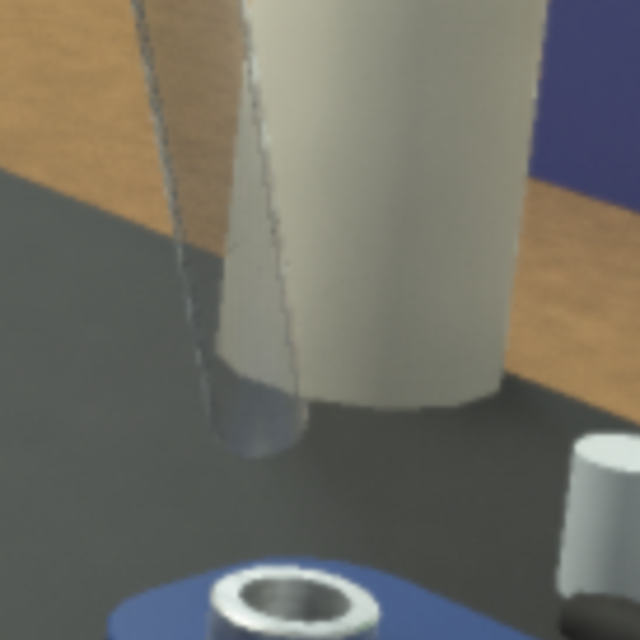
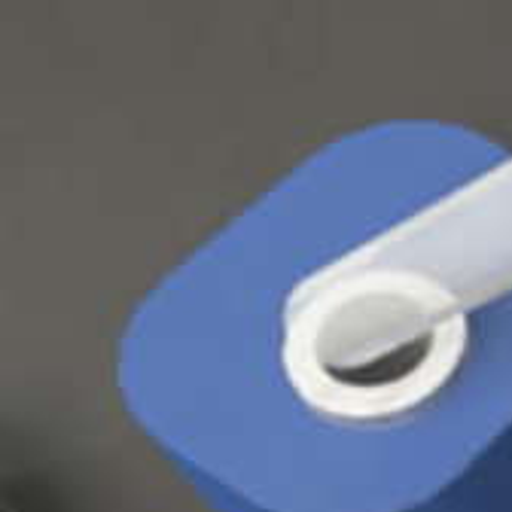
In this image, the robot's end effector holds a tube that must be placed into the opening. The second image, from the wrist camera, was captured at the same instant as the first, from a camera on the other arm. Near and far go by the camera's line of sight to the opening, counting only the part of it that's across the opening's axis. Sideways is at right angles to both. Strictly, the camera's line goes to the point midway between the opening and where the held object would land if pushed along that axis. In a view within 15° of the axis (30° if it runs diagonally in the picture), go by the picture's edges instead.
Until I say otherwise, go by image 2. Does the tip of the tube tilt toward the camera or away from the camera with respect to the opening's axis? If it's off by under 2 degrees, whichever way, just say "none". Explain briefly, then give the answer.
Tip at [340, 318]
20 mm back along its center line: [445, 262]
If it were straight, that would be at [288, 217]
The difference has a component of 79.9 px toward the camera
At about 11.25 px/mm, that's 79.9 / 11.25 = 7.1 mm
Its top leans asin(7.1 / 20) = 21° that way, so its tip points away from the camera
Answer: Away
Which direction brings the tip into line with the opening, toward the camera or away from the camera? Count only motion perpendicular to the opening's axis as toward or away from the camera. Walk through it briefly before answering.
Image 2: tip at [340, 318], opening at [375, 338]
Image 1: tip at [257, 418], opening at [295, 598]
Let g be the gap along the axis, d the offset away from image 2's camera, and s the offset to the right in image 2
s ≈ -1.7 mm
In image 2 it looks 2.8 mm out along the axis: 0.43 g + 0.9 d + 0.01 s = 2.8
In image 1 it looks 15.0 mm out along the axis: 0.92 g + 0.16 d - 0.35 s = 15.0
Solving: g = 16.5 mm, d = -4.7 mm
Answer: Away
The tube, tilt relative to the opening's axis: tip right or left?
Left
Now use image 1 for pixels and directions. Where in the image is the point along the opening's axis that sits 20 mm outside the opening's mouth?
[318, 383]
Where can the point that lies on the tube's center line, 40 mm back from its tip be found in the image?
[203, 87]
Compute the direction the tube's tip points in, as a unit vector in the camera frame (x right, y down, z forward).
[0.13, 0.72, 0.68]
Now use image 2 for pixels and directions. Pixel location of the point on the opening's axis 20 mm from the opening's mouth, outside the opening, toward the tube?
[332, 250]
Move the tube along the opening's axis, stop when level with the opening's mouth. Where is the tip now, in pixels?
[375, 386]
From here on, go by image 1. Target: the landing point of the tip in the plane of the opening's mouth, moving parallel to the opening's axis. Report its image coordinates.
[240, 594]
